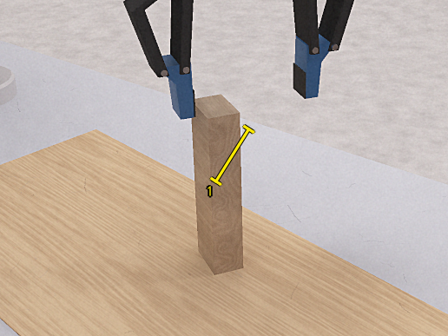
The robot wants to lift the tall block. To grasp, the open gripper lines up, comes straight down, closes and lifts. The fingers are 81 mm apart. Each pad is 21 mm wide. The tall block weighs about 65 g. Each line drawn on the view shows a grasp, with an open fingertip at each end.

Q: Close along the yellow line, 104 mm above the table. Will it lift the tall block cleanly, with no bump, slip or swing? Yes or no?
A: No
